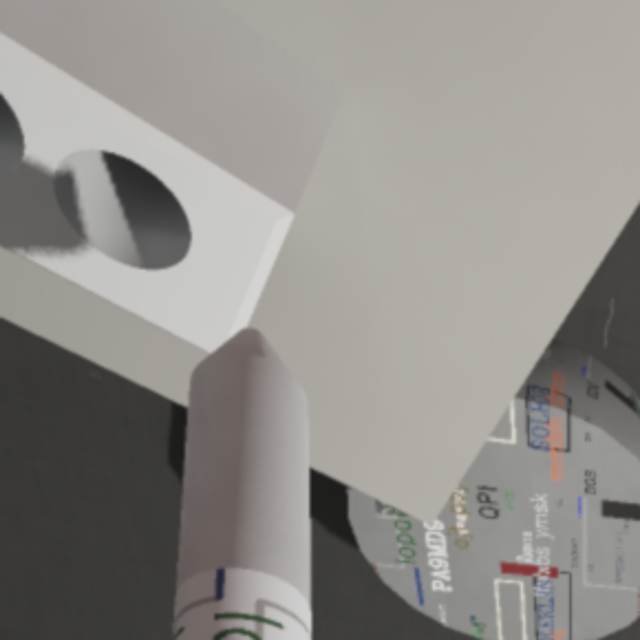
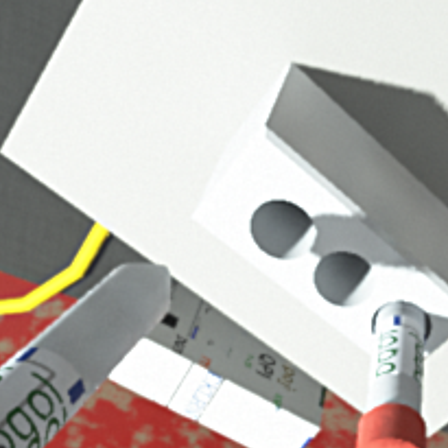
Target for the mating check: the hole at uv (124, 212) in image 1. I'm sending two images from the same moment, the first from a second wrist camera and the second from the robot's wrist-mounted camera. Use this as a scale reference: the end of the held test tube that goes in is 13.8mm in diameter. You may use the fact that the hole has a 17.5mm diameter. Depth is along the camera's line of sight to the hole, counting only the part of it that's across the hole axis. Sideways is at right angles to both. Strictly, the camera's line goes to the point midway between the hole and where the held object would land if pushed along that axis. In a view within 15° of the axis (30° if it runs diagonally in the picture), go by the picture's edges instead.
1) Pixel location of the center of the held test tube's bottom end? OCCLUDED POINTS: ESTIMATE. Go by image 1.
(252, 338)
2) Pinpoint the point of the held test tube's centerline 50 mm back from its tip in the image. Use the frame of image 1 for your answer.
(245, 603)
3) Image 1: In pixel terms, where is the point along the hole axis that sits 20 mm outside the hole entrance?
(83, 279)
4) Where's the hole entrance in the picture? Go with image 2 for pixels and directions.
(282, 230)
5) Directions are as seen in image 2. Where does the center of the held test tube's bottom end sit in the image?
(163, 271)
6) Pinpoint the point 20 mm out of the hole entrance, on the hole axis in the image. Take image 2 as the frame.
(269, 270)
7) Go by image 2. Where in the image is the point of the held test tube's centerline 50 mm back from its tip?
(50, 379)
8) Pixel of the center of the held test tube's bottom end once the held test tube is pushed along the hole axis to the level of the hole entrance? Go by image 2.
(192, 211)
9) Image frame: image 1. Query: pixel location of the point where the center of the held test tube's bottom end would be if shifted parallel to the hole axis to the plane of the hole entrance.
(293, 235)
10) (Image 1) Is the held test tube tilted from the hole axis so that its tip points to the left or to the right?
left
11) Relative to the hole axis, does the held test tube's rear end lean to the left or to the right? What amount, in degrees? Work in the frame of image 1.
right, 10°
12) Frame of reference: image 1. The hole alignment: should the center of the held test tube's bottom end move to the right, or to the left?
left
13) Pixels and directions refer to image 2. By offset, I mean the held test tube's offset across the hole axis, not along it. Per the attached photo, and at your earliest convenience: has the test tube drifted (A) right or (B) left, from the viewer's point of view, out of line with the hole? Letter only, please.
B
